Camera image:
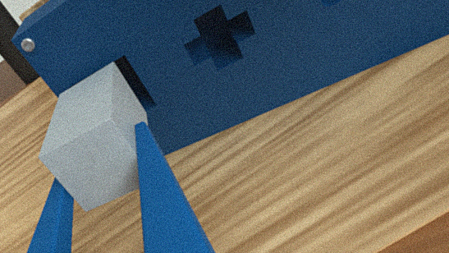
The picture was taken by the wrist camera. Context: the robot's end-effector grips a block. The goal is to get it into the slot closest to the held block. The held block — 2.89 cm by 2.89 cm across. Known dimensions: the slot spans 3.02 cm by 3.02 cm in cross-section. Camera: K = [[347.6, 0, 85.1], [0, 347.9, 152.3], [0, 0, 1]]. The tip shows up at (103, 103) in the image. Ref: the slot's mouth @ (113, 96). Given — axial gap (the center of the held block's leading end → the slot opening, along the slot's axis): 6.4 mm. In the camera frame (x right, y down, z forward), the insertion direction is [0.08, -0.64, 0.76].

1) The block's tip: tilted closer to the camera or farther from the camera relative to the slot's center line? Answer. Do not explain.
Farther
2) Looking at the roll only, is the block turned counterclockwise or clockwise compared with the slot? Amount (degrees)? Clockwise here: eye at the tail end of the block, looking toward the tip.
0°
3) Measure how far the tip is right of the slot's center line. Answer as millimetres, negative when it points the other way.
-4.5
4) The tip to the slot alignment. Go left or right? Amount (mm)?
4.5 mm right
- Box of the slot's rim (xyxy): [68, 54, 156, 132]
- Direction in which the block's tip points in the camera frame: [0.08, -0.56, 0.82]
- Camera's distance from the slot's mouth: 16.8 cm
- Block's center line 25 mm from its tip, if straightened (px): (100, 136)
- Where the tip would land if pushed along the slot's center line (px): (103, 96)
